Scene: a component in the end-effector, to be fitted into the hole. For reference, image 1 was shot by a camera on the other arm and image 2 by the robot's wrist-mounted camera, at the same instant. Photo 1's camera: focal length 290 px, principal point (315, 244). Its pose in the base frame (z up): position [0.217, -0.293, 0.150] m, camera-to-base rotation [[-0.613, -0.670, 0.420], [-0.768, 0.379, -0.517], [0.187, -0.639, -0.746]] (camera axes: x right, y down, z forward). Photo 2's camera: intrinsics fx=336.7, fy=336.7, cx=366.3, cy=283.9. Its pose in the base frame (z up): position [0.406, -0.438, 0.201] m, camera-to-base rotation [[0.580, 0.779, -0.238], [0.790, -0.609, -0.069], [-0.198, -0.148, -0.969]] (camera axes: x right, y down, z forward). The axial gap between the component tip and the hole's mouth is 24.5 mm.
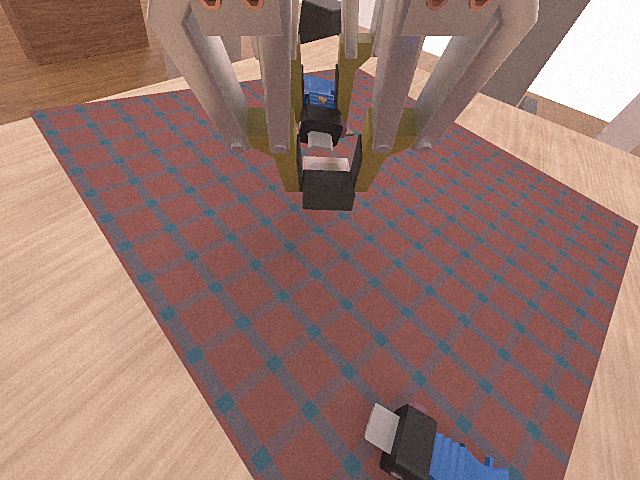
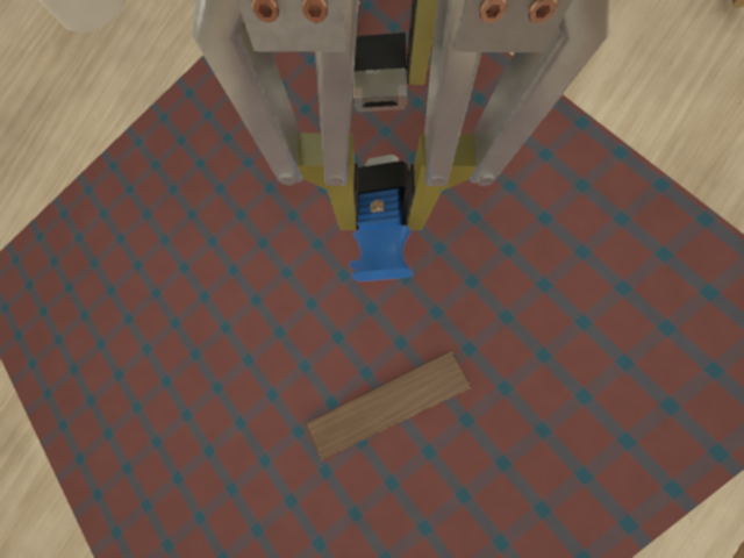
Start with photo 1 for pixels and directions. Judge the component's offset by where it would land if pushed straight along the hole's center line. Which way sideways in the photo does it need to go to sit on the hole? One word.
right

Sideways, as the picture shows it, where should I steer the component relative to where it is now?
Further right

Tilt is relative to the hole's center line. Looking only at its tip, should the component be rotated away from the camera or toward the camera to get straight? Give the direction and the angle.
Toward the camera, 17°

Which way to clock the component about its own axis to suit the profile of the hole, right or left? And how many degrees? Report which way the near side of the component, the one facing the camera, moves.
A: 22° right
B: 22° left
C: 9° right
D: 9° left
D

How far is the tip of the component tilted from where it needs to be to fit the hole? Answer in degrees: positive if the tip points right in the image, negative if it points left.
-2°

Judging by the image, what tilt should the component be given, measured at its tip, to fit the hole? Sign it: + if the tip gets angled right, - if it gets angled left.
2°

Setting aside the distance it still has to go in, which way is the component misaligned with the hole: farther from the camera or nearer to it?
Farther

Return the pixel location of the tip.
(321, 148)

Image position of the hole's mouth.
(324, 165)

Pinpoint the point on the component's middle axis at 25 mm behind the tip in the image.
(319, 119)

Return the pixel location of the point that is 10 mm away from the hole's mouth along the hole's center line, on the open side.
(323, 156)

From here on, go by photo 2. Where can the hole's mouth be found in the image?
(380, 104)

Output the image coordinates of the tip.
(381, 158)

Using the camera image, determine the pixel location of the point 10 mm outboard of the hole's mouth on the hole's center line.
(380, 124)

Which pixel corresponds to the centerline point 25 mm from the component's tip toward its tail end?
(381, 203)

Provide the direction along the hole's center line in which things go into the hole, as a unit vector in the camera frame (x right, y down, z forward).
[0.00, -0.99, 0.11]

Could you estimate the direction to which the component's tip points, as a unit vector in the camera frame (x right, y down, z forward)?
[0.01, -0.92, 0.39]

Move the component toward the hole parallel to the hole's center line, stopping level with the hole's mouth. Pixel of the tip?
(380, 108)

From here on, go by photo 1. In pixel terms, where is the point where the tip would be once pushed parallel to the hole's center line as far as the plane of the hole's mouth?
(323, 171)

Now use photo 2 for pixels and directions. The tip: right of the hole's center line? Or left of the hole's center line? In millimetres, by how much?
0 mm

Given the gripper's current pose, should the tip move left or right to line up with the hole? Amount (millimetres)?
0 mm
